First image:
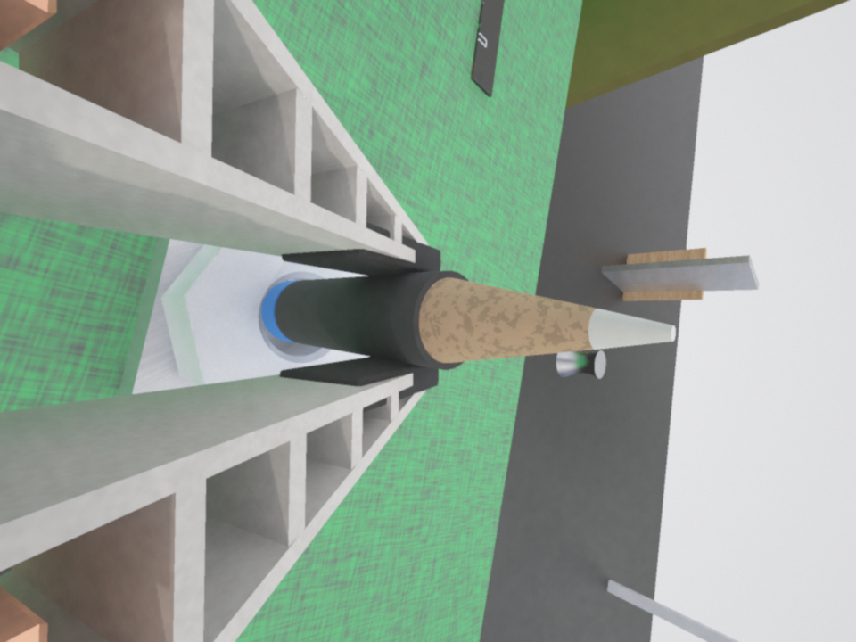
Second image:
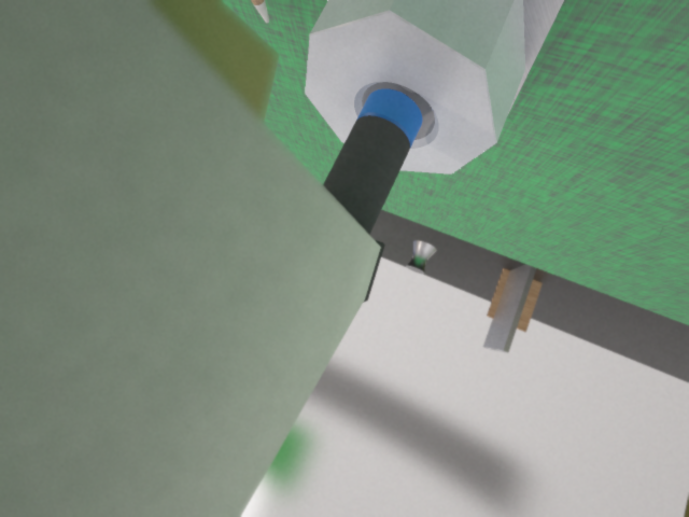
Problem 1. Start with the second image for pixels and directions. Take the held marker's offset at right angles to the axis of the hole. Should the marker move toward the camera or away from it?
away

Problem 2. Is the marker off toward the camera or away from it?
toward
